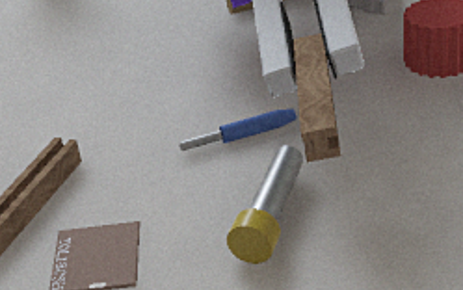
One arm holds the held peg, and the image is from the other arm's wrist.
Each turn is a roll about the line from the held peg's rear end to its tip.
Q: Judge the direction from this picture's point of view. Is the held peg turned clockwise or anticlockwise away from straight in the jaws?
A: Clockwise
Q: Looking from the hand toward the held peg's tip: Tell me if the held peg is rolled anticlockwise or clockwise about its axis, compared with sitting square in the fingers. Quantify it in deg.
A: Anticlockwise, 8 deg
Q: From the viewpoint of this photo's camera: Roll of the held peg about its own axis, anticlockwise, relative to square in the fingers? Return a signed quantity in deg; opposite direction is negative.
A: -8
